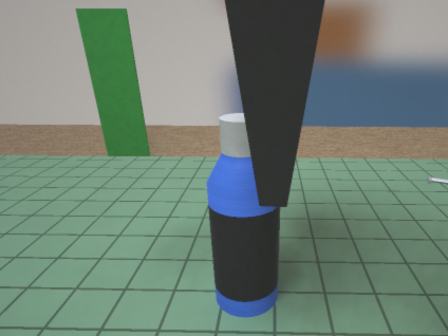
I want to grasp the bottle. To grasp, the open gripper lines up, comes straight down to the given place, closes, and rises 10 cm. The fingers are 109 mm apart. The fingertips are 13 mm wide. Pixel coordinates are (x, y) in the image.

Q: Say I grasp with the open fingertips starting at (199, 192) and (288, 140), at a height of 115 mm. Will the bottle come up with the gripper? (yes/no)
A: yes
